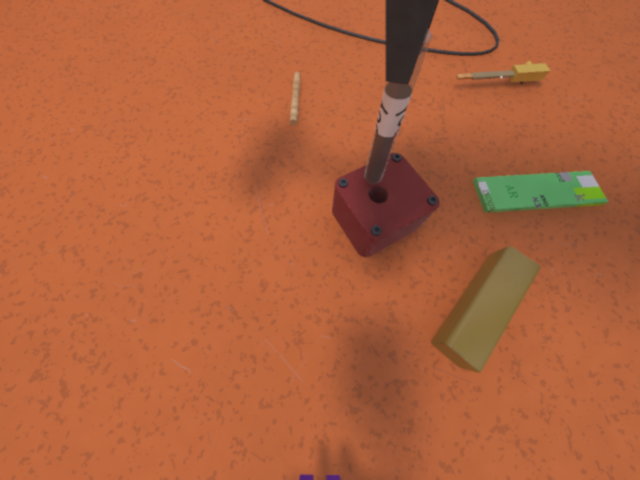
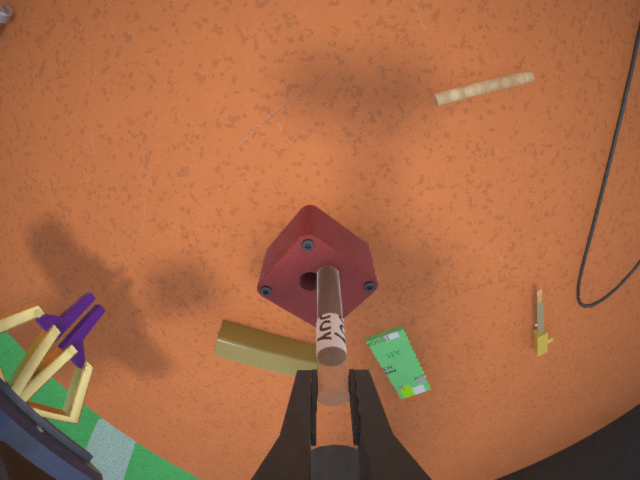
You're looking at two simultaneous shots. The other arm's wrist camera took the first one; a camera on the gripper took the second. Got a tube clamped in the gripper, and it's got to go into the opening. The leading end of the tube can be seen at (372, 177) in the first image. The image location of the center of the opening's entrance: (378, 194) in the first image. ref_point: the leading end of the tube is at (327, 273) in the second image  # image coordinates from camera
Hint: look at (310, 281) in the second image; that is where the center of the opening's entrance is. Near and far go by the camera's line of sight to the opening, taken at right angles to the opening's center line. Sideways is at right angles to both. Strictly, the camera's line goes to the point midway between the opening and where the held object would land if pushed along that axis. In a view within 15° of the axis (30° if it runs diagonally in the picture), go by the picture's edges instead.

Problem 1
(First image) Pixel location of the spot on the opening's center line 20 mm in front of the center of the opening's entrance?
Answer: (387, 174)
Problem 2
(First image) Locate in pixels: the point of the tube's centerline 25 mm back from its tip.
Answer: (381, 147)
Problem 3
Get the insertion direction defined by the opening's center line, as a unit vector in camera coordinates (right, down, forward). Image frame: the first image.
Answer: [-0.01, 0.36, 0.93]
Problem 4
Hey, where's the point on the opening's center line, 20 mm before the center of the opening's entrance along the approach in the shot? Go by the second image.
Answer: (309, 307)
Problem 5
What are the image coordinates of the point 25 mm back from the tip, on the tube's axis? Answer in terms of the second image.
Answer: (329, 304)
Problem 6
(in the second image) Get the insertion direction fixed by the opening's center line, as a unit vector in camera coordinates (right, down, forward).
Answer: [0.00, -0.50, 0.86]
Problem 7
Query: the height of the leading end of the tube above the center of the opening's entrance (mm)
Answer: 2 mm
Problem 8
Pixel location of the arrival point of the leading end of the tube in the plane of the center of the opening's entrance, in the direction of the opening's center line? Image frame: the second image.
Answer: (327, 270)
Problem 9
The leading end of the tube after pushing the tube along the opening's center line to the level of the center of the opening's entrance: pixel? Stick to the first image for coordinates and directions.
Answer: (372, 179)
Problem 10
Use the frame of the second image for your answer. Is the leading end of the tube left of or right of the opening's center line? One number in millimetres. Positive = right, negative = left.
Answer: 9
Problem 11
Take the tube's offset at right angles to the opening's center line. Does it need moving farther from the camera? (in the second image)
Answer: Yes.
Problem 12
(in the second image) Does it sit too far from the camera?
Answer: No.
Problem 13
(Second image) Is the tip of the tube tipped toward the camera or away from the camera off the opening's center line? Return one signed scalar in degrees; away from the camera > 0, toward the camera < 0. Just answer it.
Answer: 2
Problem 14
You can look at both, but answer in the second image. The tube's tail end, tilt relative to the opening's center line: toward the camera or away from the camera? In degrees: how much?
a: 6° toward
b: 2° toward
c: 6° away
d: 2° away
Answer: b
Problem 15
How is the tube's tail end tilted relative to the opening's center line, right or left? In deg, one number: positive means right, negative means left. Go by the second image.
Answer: 0
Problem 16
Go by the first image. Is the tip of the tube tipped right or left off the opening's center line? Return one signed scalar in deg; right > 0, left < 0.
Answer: 2
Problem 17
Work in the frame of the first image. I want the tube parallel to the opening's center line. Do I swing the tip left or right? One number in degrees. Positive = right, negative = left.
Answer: -2
